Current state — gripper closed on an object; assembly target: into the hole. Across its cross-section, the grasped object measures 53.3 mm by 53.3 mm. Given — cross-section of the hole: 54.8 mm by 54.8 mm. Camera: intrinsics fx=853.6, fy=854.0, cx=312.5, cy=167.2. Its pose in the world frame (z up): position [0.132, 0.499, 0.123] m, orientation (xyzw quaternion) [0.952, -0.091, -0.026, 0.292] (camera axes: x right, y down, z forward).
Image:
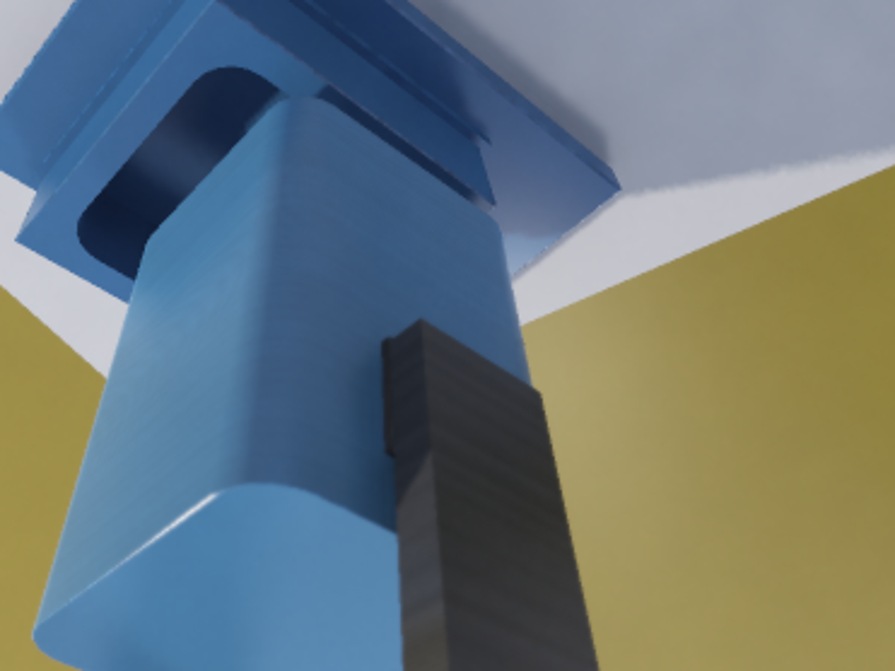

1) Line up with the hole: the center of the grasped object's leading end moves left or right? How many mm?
left, 13.5 mm
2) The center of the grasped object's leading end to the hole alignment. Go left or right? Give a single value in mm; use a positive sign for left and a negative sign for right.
13.5
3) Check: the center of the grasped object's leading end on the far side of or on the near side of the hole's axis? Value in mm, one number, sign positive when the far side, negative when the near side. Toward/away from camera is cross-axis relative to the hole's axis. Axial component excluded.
0.1
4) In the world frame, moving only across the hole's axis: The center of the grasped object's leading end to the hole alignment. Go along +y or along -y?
+y
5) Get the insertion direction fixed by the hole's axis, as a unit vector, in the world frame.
[0.00, 0.00, -1.00]
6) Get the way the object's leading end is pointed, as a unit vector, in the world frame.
[0.05, 0.04, -1.00]
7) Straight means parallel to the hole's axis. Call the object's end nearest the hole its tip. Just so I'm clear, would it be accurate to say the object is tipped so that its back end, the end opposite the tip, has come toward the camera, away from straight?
No
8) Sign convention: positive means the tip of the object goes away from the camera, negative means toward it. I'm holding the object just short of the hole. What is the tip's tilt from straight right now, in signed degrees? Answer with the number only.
-3
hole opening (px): [252, 224]
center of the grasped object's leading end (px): [320, 247]
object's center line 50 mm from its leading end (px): [308, 478]
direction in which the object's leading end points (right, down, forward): [0.04, -0.60, 0.80]
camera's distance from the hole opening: 17.0 cm
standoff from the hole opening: 6.1 mm
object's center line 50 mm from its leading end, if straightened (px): [324, 468]
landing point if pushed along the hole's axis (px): [320, 227]
